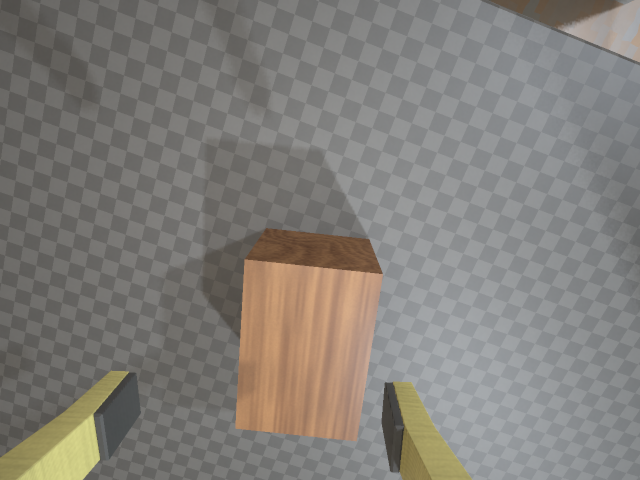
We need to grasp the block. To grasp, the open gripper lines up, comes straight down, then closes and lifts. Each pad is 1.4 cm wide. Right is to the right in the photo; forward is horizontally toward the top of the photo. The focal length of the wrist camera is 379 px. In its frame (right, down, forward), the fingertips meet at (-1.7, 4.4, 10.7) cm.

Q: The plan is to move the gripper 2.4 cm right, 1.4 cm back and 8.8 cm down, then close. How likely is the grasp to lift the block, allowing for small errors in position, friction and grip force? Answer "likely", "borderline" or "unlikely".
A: unlikely
